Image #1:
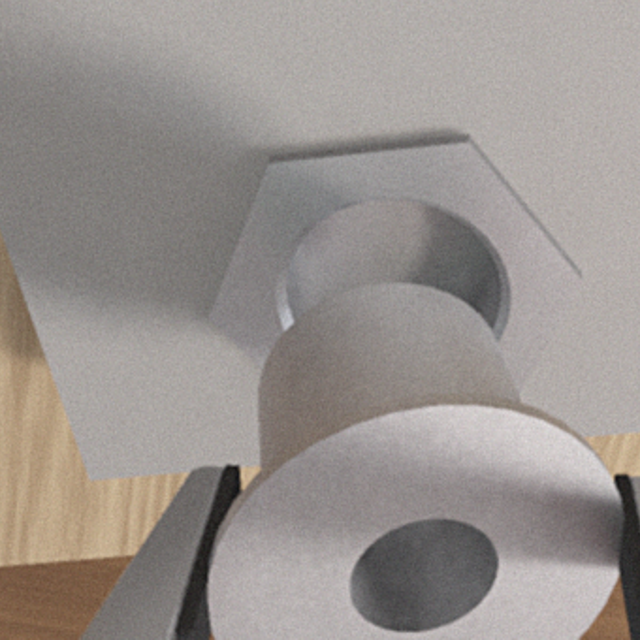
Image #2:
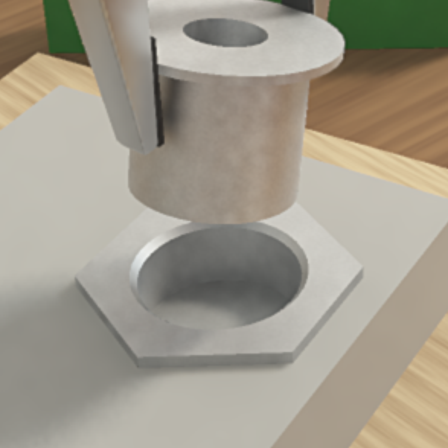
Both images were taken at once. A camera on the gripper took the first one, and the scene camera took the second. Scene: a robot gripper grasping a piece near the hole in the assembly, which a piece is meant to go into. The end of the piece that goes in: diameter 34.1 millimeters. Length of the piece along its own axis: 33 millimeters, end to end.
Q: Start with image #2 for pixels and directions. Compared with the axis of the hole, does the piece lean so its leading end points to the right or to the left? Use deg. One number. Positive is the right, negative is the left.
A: -8
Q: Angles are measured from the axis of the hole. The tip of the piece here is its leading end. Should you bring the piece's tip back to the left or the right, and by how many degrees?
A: The right, 8°
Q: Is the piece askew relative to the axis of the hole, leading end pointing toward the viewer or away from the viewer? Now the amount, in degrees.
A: 10° toward
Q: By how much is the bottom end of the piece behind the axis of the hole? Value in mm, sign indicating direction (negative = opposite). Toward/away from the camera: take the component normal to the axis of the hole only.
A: 0
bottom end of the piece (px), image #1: (383, 388)
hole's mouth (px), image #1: (393, 300)
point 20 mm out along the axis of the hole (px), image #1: (384, 381)
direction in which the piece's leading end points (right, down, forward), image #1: [-0.20, -0.40, 0.90]
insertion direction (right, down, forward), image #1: [0.01, -0.42, 0.91]
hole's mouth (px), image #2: (219, 271)
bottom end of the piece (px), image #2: (213, 185)
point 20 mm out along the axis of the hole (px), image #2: (214, 192)
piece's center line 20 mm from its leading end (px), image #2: (220, 93)
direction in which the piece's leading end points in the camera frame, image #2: [-0.11, 0.92, 0.37]
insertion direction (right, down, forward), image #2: [0.01, 0.85, 0.53]
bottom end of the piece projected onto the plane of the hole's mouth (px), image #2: (219, 271)
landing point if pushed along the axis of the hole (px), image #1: (393, 299)
